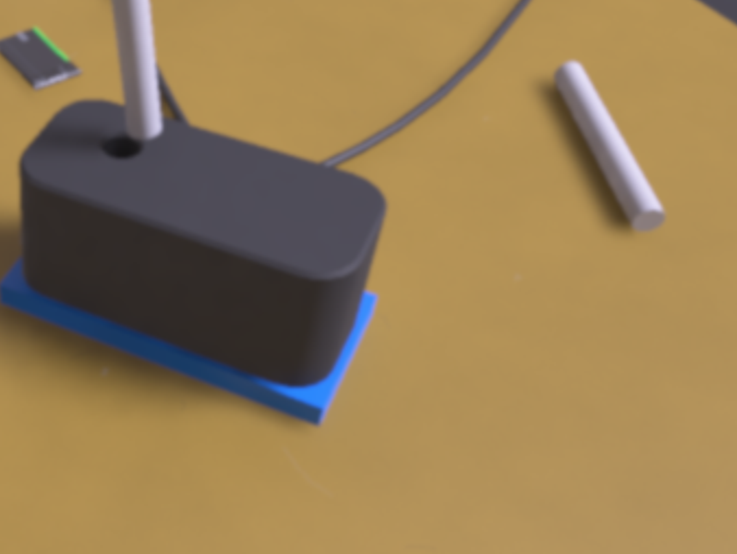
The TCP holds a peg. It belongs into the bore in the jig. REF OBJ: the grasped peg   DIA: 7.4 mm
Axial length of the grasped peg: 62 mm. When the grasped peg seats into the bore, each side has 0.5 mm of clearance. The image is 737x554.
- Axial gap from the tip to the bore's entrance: 4.5 mm
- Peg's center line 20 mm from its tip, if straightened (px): x=149, y=53
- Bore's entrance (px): x=121, y=145
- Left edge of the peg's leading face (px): x=127, y=130
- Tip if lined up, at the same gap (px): x=122, y=129
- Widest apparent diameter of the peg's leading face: 34 px
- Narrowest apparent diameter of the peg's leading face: 20 px
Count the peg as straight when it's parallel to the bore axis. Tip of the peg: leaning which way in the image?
Right
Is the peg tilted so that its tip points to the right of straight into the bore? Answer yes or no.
yes
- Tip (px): x=144, y=128
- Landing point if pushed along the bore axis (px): x=143, y=144
